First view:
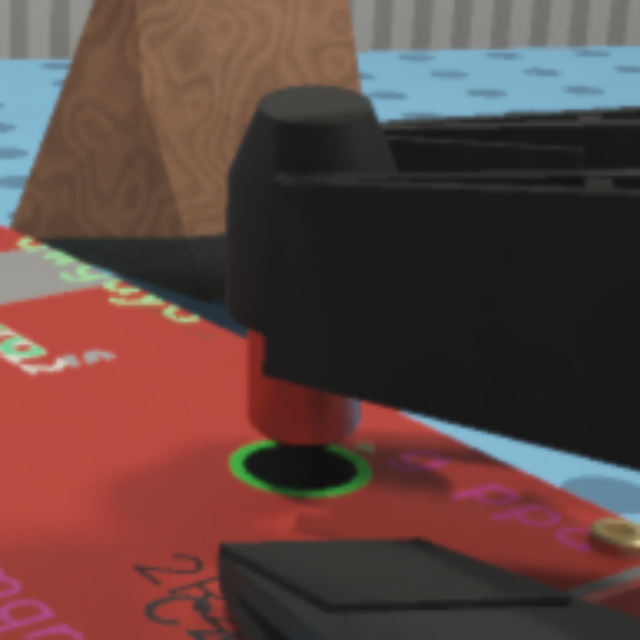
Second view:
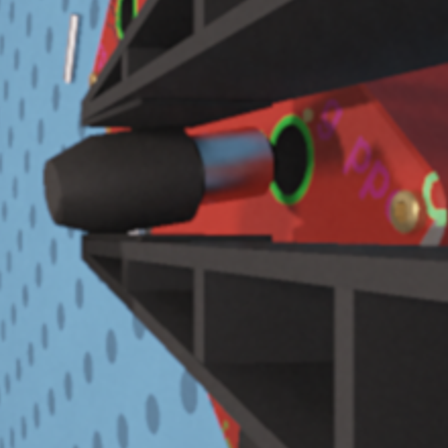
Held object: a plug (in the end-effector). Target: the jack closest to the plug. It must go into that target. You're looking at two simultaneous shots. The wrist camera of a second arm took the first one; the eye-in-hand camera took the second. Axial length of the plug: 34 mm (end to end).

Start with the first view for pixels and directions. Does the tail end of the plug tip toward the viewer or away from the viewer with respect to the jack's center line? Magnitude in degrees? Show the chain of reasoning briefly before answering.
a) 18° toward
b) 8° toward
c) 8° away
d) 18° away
If it were straight, the plug would be seen about 67° from end-on
It's seen about 59° from end-on
Its tail end leans 67 - 59 = 8° toward the viewer, so its tip points away from the viewer
Answer: b
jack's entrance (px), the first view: (299, 467)
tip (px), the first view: (302, 429)
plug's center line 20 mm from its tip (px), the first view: (309, 246)
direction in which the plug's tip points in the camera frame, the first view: [0.06, 0.89, 0.44]
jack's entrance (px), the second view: (289, 160)
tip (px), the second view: (264, 159)
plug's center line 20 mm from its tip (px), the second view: (142, 178)
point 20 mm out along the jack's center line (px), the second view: (166, 158)
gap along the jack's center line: 4.1 mm
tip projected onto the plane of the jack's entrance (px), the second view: (289, 160)
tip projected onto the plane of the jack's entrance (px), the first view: (300, 467)
